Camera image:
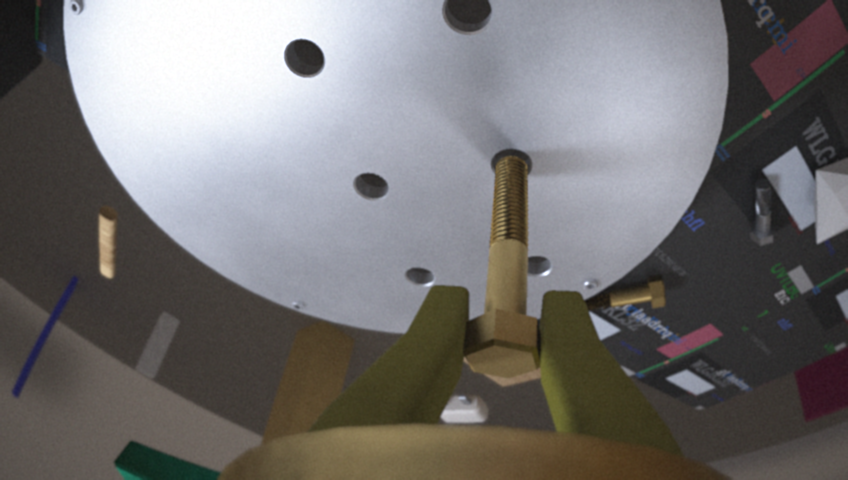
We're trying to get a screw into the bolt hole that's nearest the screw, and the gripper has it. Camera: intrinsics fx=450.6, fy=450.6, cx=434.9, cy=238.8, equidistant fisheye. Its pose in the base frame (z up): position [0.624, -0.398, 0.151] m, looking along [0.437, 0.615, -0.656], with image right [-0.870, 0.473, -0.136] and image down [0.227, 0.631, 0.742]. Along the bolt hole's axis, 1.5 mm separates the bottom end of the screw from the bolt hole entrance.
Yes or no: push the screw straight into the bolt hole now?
Yes. It's lined up and straight, so push it straight in.
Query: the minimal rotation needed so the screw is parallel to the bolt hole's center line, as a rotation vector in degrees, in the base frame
[0, 0, 0]
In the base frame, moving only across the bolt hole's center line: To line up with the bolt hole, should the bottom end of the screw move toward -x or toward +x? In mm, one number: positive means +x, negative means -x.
0.0
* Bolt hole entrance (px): (511, 165)
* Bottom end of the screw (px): (511, 168)
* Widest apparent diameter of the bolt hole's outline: 38 px
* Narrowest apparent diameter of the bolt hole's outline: 29 px
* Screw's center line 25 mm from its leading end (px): (509, 228)
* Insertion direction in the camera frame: [0.14, -0.74, 0.66]
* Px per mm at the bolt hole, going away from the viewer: 2.6
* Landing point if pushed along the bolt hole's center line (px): (511, 165)
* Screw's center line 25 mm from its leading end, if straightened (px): (509, 228)
